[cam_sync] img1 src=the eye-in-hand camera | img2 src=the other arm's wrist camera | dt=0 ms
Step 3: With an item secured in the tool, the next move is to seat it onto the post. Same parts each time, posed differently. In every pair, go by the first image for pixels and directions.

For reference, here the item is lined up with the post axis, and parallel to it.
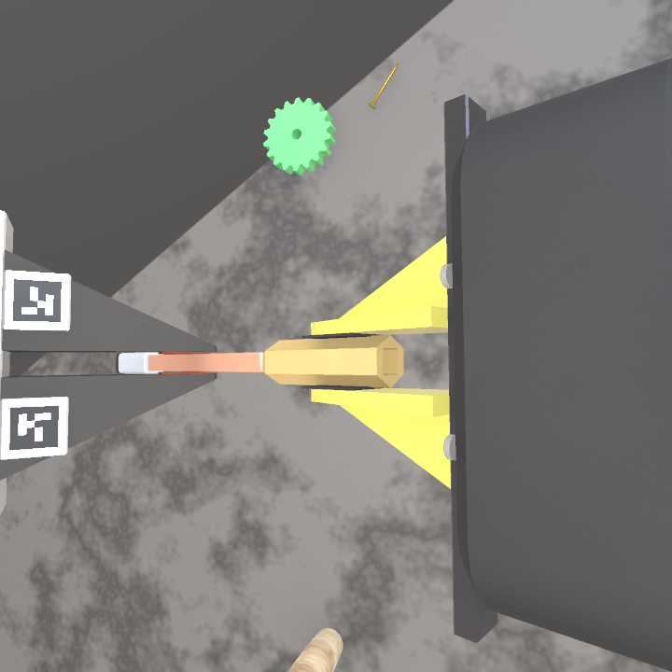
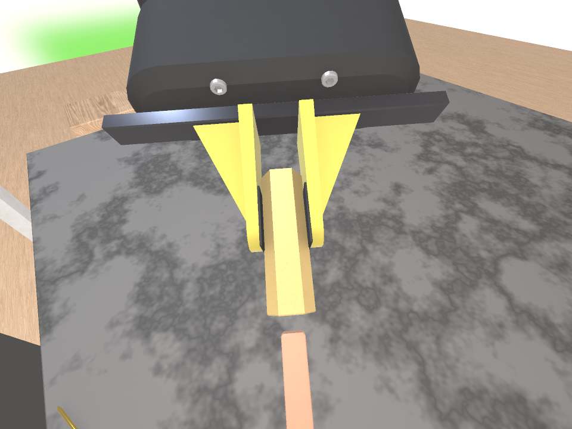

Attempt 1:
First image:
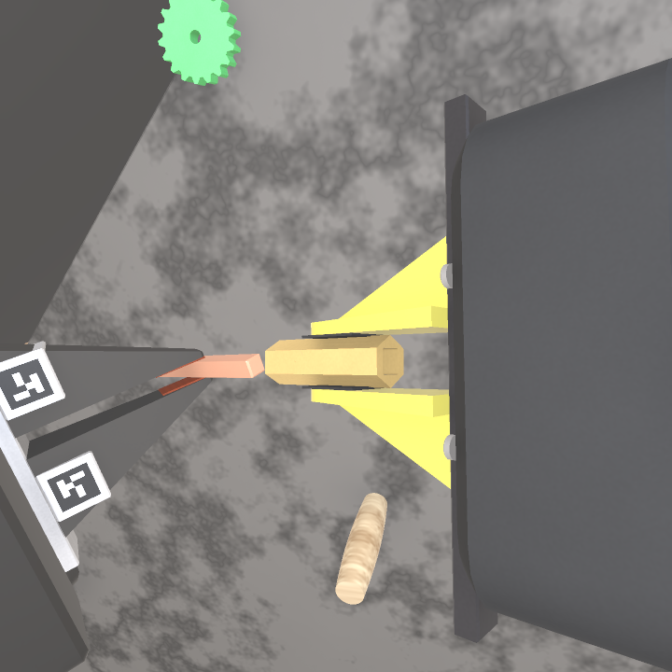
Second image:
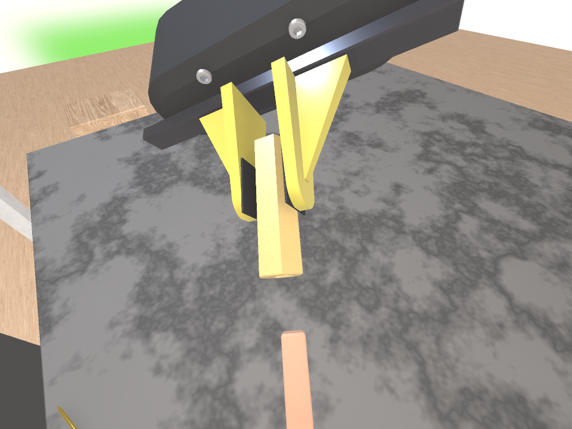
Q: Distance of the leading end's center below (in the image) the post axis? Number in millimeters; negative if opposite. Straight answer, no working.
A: -1.0

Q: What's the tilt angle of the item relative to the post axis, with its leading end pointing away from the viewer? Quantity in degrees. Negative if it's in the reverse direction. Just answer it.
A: 0

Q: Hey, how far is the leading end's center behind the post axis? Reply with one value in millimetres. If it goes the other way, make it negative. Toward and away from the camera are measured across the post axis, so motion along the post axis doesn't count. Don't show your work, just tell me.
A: -3.3
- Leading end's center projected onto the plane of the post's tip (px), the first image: [248, 362]
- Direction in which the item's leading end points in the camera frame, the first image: [-0.75, 0.04, 0.66]
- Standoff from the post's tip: 14.5 mm

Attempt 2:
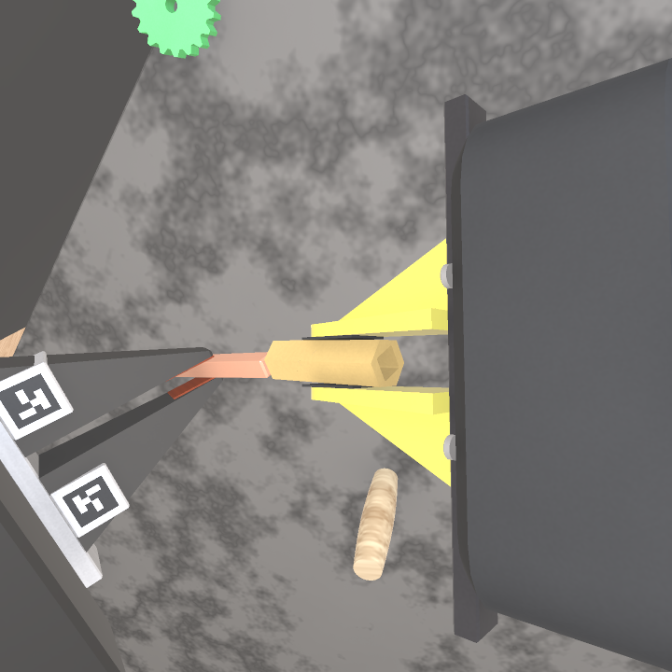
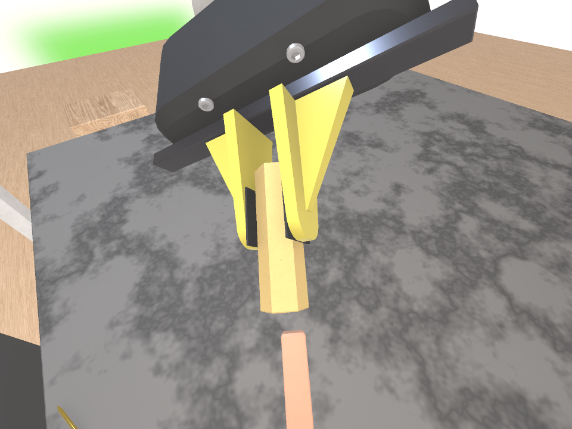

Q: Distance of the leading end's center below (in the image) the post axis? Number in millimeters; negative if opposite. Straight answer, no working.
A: -1.6

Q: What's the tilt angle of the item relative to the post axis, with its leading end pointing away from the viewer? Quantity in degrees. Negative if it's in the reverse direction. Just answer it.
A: 4

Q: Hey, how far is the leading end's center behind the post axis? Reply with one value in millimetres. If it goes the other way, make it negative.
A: -0.8
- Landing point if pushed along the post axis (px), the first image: [268, 359]
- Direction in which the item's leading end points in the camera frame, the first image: [-0.72, 0.01, 0.69]
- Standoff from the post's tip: 5.7 mm

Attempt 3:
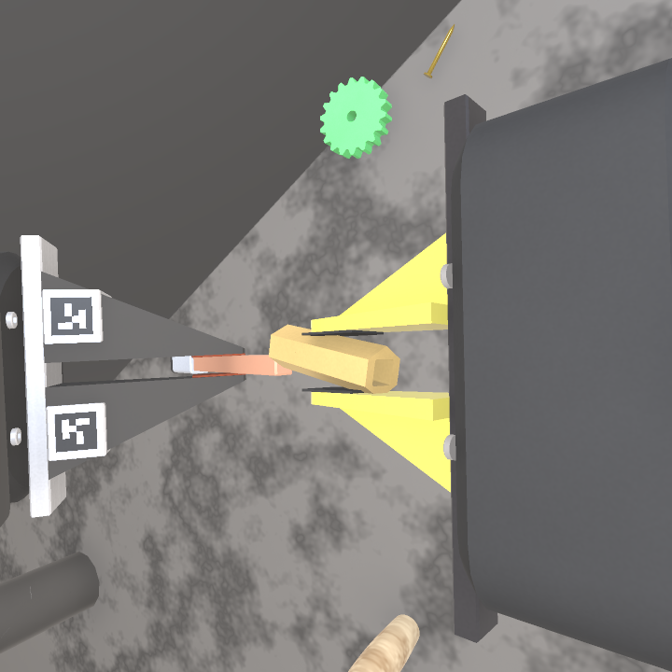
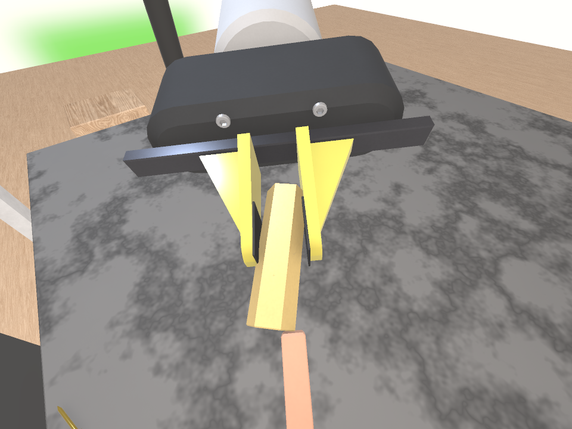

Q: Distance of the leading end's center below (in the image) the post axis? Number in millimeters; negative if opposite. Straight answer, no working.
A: -6.0

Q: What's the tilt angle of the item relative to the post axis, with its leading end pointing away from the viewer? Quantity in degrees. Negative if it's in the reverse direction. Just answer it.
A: -6

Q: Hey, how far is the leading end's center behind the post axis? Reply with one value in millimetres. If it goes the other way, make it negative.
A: -0.5
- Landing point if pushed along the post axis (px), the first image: [282, 345]
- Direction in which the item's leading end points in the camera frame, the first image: [-0.66, -0.14, 0.74]
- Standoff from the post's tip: 1.3 mm

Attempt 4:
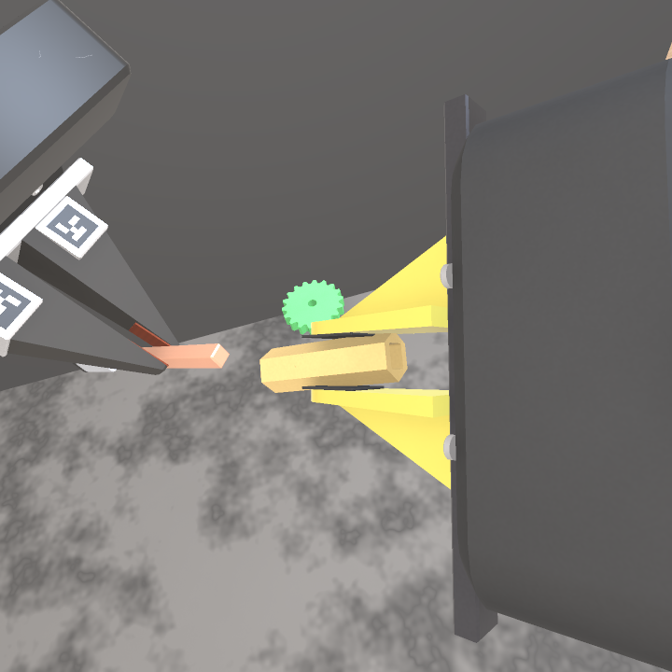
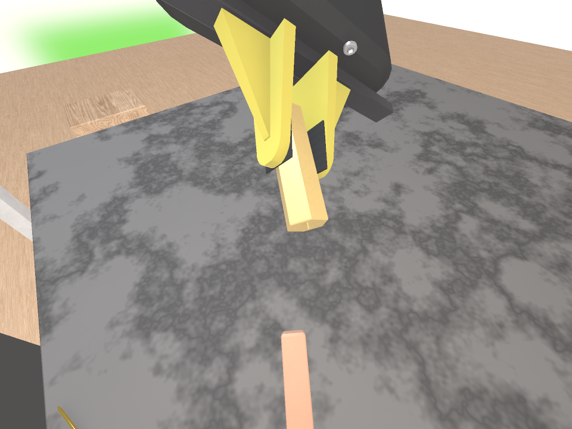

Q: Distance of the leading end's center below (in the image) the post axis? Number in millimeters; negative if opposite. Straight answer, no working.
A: 5.1

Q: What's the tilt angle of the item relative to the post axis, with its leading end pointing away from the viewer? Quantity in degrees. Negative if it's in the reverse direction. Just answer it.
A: -3

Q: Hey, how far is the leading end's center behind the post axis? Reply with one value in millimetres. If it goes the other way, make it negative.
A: -4.6
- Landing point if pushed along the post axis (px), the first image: [210, 370]
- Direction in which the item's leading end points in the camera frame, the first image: [-0.83, 0.13, 0.54]
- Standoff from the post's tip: 29.1 mm

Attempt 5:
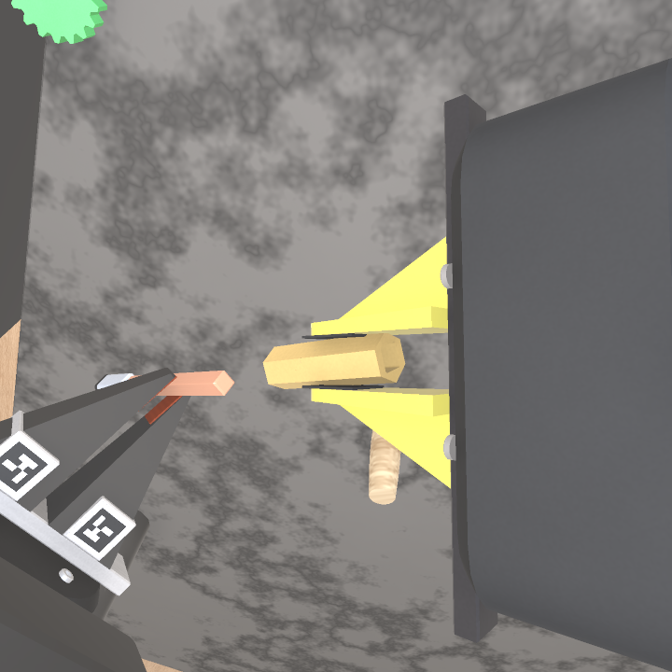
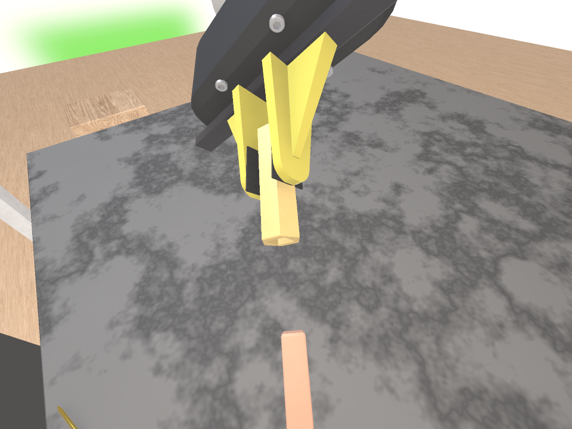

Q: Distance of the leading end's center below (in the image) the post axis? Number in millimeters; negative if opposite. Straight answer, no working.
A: -4.0

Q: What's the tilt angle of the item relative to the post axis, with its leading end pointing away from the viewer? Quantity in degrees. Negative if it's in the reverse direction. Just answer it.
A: -2

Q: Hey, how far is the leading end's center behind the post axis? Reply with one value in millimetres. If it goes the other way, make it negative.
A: 1.8
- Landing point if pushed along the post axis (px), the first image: [229, 371]
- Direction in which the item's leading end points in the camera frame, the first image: [-0.75, 0.11, 0.65]
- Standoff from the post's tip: 25.9 mm
